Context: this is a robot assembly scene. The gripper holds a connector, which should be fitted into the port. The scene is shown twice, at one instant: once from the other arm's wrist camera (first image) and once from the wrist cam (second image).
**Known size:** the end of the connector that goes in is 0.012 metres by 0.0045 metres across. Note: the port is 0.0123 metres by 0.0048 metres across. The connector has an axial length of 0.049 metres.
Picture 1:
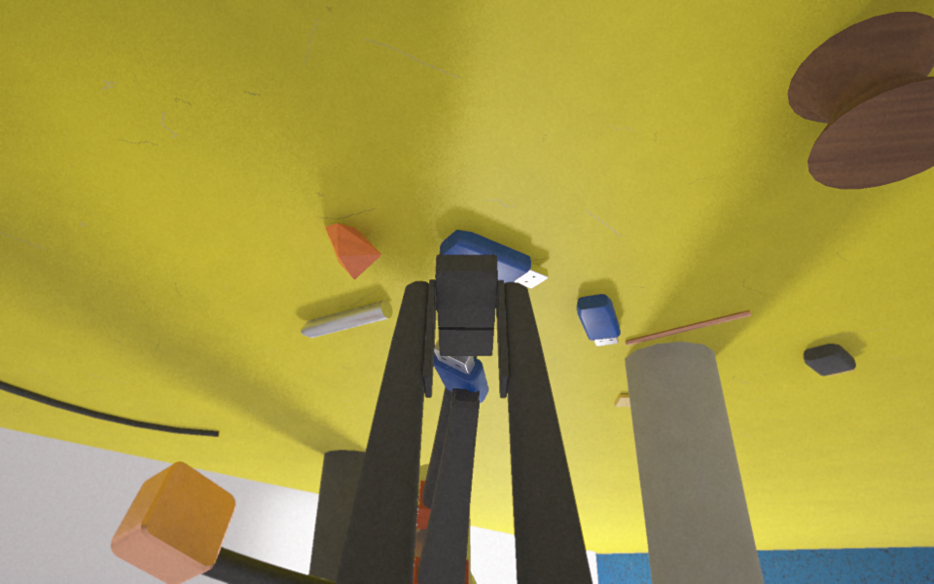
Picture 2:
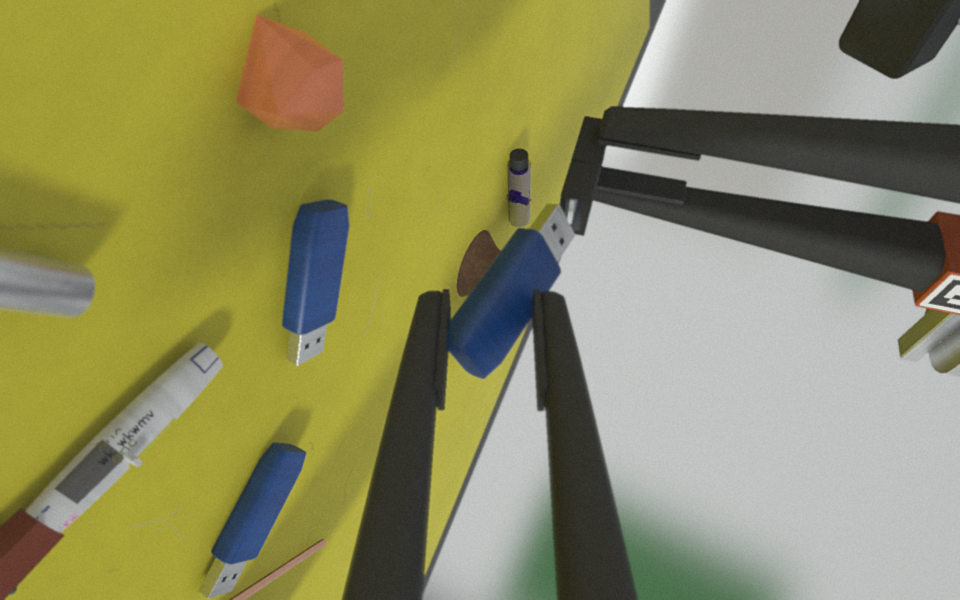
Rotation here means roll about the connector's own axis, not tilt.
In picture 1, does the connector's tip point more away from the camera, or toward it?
Toward
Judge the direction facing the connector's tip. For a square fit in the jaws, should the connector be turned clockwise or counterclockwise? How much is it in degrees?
Counterclockwise, 33°
